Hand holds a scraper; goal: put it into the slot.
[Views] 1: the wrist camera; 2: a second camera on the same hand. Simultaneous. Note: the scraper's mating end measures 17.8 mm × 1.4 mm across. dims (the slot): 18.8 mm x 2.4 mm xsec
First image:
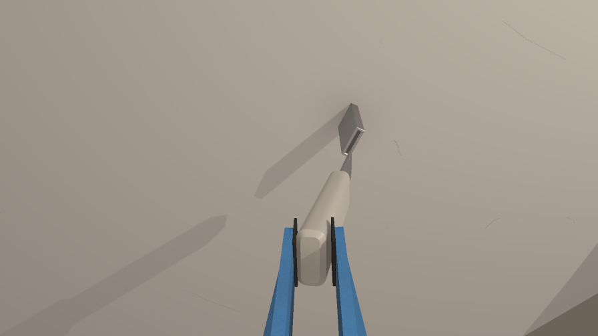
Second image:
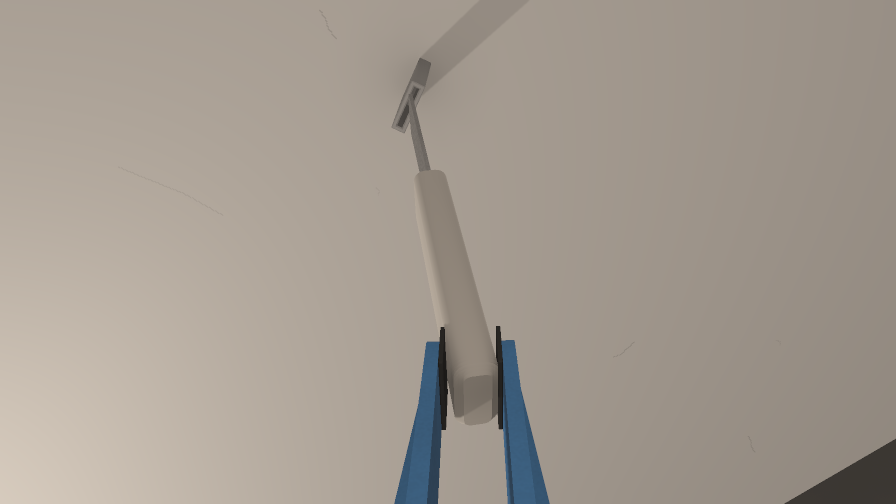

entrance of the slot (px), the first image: (352,142)
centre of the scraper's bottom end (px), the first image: (351,161)
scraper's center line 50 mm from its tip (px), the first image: (342,181)
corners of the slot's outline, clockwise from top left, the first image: (357,130), (360,132), (348,154), (345,153)
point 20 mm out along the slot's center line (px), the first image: (355,154)
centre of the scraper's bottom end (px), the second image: (409,105)
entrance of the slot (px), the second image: (407,107)
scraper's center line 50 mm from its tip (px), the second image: (424,169)
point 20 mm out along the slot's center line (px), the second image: (404,120)
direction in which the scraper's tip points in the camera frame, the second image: [-0.16, -0.61, 0.77]
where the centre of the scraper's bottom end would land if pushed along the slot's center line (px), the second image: (413,94)
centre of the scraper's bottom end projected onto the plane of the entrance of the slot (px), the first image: (349,150)

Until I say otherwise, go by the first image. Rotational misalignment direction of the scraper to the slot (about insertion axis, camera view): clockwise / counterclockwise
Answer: counterclockwise

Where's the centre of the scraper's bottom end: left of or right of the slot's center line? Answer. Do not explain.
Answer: left

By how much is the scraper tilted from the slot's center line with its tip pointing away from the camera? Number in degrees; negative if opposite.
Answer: 14

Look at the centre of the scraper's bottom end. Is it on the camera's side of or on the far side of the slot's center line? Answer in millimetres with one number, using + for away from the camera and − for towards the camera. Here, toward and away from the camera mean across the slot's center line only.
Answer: 5.0

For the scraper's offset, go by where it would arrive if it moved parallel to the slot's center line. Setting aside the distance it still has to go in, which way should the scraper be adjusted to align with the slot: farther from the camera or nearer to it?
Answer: Nearer

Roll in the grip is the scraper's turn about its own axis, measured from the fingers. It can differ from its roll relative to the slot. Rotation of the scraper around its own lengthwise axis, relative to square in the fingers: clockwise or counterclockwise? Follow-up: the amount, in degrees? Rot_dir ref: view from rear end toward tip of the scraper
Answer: clockwise, 1°

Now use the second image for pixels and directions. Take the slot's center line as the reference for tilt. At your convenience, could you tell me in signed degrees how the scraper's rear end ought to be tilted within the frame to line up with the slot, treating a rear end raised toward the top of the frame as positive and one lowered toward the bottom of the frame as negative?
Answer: +12°

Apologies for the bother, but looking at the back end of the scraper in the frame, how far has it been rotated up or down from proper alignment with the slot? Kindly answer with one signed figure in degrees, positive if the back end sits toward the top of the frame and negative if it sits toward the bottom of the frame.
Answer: -12°

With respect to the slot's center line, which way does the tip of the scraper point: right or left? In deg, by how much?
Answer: left, 10°

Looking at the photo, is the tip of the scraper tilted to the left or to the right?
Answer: To the left.

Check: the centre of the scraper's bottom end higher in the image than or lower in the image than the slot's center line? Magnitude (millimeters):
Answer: higher, 5.7 mm

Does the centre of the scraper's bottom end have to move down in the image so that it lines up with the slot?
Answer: yes
